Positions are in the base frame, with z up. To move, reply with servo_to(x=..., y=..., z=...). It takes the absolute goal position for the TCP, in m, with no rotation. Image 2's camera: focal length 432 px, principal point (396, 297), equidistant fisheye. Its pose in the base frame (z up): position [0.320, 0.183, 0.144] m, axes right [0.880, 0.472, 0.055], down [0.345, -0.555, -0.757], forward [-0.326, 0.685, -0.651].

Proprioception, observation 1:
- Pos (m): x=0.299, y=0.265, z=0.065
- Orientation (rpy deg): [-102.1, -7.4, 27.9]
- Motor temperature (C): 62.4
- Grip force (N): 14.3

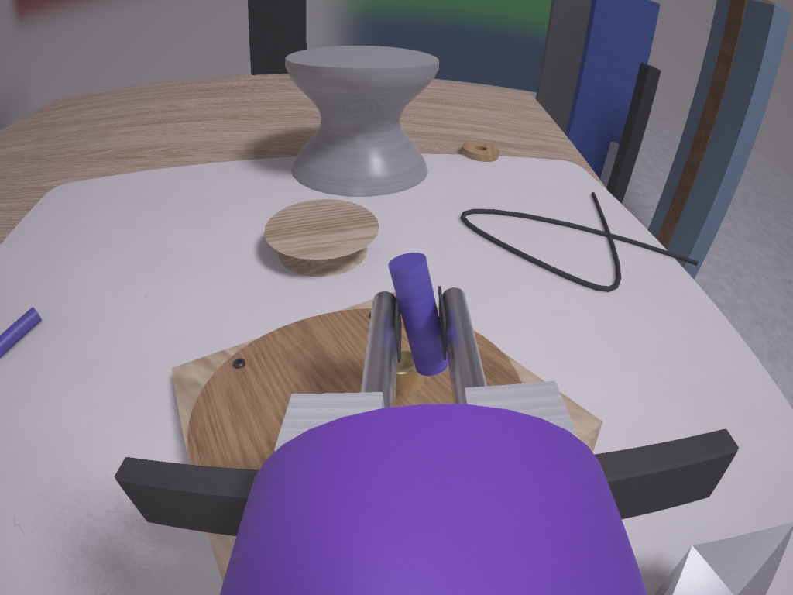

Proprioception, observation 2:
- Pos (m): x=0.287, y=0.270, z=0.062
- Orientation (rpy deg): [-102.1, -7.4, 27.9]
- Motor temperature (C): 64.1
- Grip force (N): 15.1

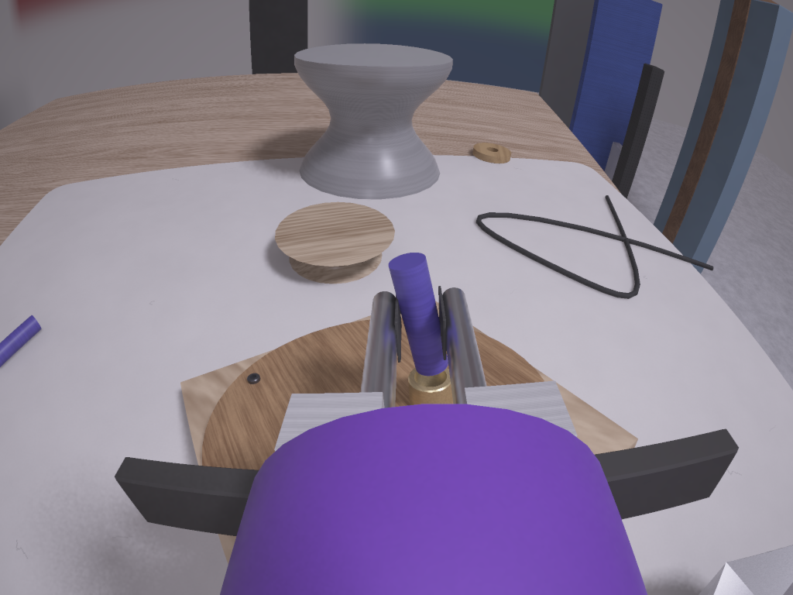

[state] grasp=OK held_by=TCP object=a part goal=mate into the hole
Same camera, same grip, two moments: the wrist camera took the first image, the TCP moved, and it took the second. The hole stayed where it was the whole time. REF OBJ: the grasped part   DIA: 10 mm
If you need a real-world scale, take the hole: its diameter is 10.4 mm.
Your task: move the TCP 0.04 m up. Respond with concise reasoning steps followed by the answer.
Now at x=0.287, y=0.270, z=0.062
Move by x=0.000, y=0.000, z=0.040
x: 0.287 + 0.000 = 0.287
y: 0.270 + 0.000 = 0.270
z: 0.062 + 0.040 = 0.102
Answer: servo_to(x=0.287, y=0.270, z=0.102)
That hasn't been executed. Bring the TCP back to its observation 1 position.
servo_to(x=0.299, y=0.265, z=0.065)
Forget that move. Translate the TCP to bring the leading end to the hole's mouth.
servo_to(x=0.286, y=0.272, z=0.053)
